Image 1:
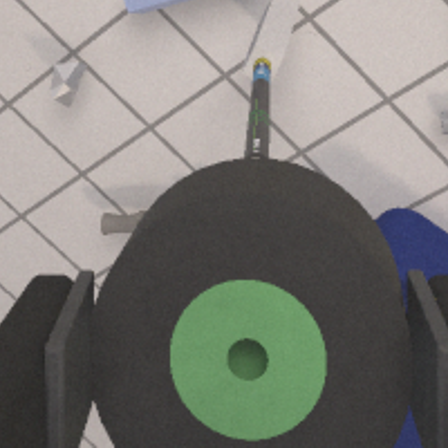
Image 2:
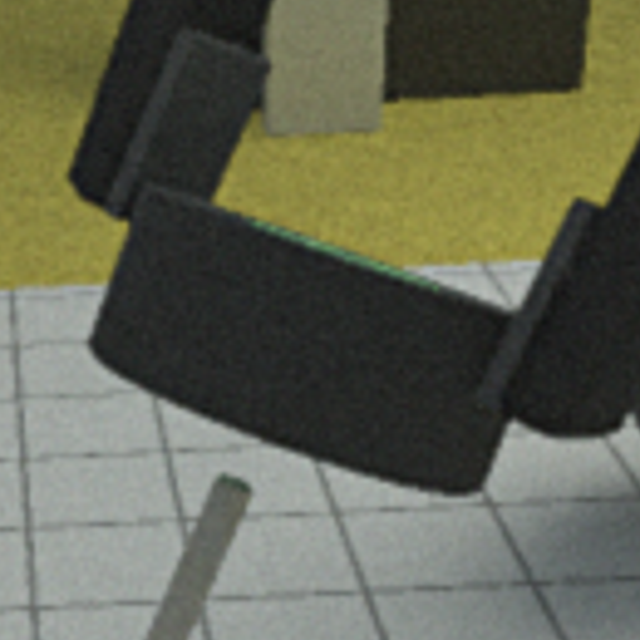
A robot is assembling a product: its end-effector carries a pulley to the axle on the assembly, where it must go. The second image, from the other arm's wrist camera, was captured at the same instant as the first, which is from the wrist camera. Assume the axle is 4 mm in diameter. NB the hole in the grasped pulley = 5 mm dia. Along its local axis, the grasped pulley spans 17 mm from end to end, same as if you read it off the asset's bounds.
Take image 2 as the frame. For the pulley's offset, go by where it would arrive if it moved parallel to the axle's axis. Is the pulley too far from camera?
No
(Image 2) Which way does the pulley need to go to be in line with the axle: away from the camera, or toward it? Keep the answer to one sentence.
It needs to go away from the camera.
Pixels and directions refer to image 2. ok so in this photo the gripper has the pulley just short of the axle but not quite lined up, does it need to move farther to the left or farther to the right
farther to the left
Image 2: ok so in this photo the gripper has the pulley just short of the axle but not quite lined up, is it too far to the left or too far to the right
too far to the right
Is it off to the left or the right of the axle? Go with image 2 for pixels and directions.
right
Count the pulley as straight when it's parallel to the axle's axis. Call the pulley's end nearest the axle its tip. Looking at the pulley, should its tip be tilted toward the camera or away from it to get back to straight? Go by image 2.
away
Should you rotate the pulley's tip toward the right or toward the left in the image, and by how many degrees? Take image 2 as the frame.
Toward the left, 3°
